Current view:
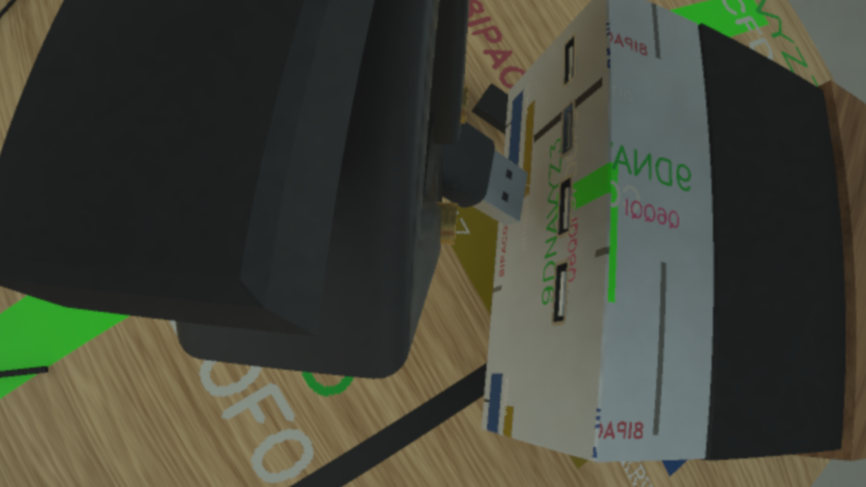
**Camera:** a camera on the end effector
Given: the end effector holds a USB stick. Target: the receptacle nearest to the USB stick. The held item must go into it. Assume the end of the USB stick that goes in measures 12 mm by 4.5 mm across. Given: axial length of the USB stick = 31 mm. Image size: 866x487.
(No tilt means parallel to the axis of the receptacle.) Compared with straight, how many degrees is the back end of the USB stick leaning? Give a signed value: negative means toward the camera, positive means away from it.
-20.9°
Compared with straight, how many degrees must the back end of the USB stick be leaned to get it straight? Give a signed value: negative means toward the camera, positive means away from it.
+20.9°
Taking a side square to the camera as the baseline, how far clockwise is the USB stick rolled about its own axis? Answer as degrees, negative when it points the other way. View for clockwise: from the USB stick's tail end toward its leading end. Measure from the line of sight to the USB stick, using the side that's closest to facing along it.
-34.5
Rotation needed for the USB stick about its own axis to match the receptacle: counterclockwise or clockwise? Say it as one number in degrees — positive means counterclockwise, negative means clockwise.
-2.5
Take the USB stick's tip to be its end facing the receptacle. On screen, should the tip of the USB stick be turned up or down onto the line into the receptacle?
up
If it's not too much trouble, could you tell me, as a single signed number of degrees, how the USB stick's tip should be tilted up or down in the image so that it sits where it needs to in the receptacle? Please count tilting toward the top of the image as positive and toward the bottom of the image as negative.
+16.2°
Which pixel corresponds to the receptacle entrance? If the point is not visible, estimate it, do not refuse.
(564, 206)
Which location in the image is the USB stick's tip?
(516, 198)
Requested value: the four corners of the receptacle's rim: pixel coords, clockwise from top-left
(560, 183), (571, 176), (569, 230), (558, 235)
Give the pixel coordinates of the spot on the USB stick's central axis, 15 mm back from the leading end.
(468, 167)
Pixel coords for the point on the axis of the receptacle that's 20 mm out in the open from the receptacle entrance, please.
(480, 188)
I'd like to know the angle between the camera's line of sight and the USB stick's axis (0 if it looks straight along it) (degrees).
50.0
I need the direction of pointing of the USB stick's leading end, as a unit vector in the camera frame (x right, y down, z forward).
[0.68, 0.31, 0.66]
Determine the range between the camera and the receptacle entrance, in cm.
12.2 cm
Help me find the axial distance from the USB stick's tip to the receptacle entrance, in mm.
11.1
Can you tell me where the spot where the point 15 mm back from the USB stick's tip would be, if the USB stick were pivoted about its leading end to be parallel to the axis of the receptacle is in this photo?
(450, 185)
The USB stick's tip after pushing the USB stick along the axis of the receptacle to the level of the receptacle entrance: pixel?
(562, 208)
